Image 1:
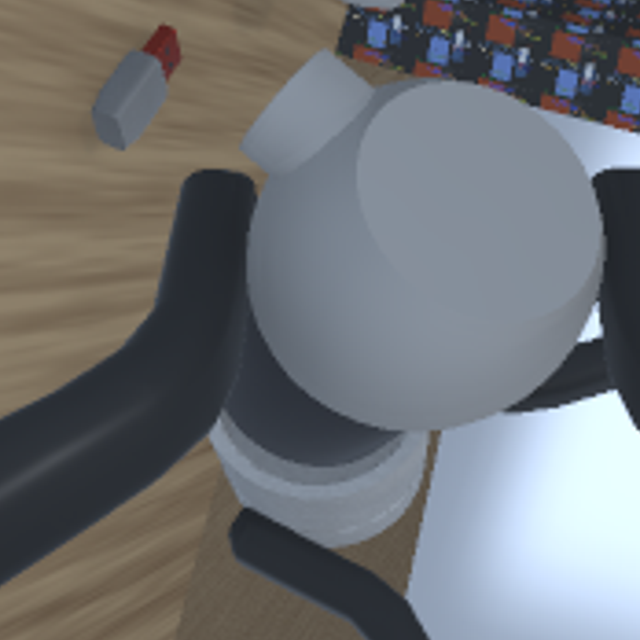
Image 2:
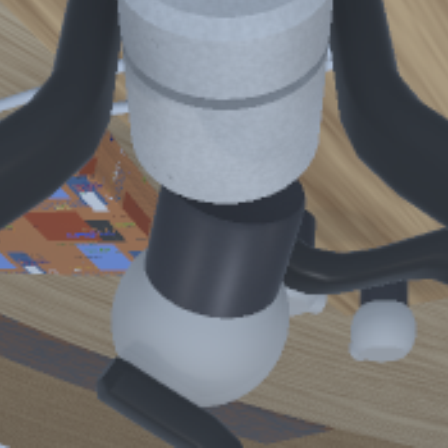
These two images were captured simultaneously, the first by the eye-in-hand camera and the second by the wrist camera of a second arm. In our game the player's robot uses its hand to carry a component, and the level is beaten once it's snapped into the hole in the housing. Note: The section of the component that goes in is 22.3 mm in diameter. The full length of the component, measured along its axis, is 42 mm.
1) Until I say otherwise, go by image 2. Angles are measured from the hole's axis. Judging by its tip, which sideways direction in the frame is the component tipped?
Right
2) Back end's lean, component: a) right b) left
b
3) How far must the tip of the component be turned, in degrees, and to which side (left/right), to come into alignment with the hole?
11 degrees, left
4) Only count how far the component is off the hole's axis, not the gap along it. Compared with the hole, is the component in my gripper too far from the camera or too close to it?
It's too close to the camera.
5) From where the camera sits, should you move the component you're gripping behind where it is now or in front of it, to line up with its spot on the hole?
Behind
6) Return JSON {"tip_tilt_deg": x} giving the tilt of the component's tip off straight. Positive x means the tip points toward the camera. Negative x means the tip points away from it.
{"tip_tilt_deg": -19}
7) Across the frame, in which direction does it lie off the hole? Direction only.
right
